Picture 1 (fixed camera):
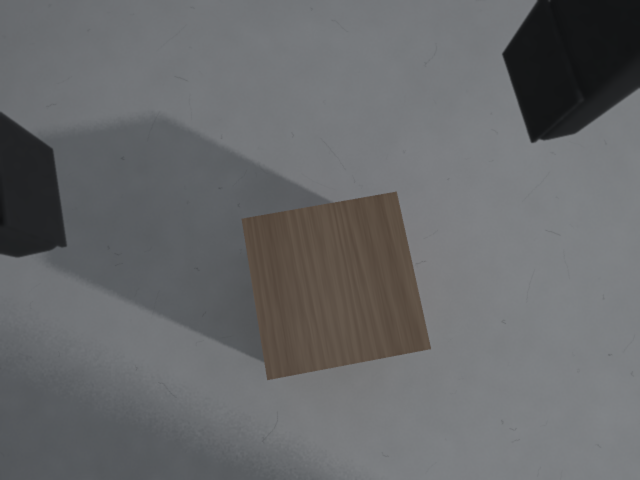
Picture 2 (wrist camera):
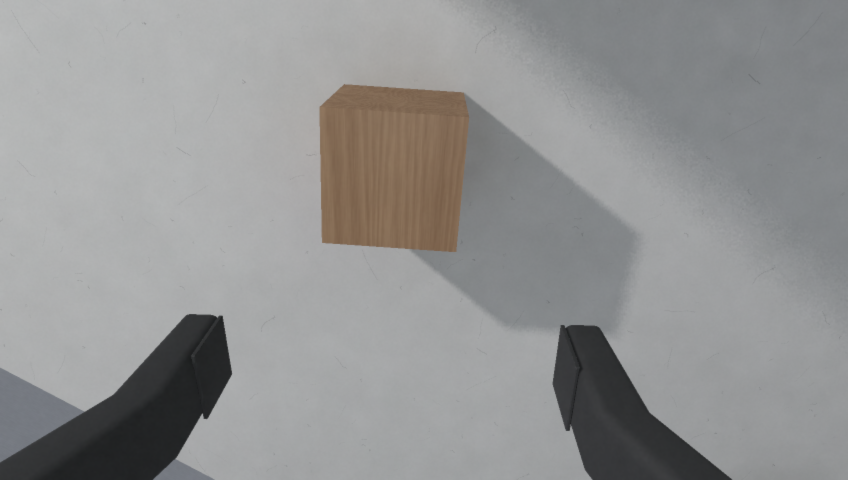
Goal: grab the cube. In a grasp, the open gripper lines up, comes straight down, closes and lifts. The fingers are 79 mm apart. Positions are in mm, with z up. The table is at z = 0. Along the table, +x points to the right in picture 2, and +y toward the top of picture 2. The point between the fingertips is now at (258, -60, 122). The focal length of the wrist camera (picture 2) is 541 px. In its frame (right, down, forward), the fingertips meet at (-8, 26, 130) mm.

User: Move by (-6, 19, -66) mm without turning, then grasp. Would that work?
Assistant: No

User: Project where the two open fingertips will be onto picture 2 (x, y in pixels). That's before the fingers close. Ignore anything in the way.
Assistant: (271, 182) and (504, 187)
